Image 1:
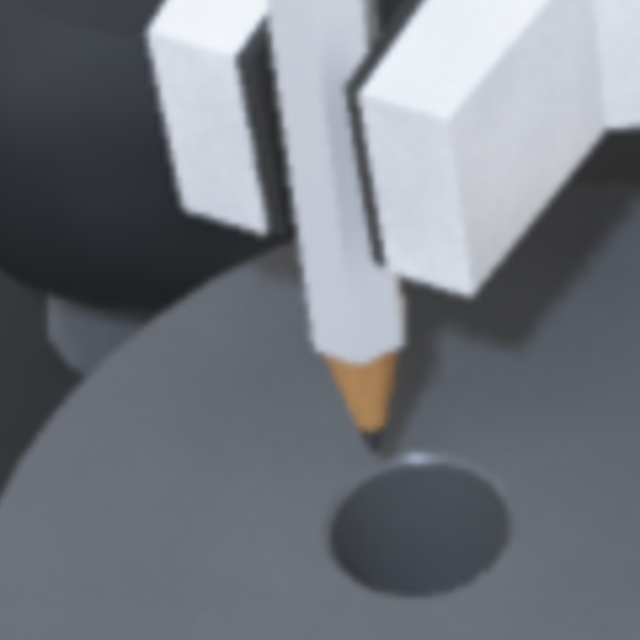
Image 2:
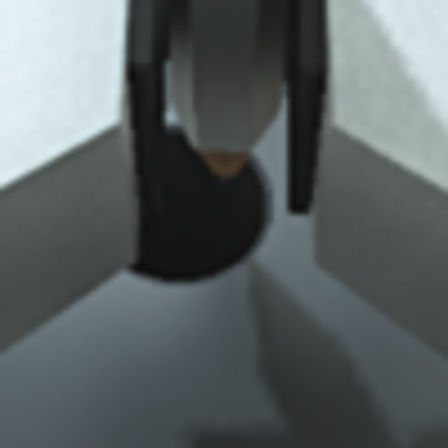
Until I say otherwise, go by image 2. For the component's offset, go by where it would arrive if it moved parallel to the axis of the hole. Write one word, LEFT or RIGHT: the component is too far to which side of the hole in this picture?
RIGHT

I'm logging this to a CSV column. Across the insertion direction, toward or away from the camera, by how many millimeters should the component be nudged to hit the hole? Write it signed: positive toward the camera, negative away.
-1.0

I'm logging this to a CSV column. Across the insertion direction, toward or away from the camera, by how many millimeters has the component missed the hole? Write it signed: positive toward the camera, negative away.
1.0

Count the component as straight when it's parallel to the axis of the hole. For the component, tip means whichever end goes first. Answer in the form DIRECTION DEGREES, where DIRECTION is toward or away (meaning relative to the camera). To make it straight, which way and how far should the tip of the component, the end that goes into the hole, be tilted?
toward 2

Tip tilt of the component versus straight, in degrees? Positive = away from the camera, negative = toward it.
+2°
